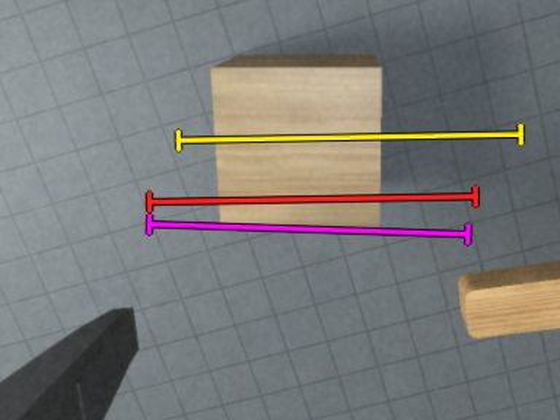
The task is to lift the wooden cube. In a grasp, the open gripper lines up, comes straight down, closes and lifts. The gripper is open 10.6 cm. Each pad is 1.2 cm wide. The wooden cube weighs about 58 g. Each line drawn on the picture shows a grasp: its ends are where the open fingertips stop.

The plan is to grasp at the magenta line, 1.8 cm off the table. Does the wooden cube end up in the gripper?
No
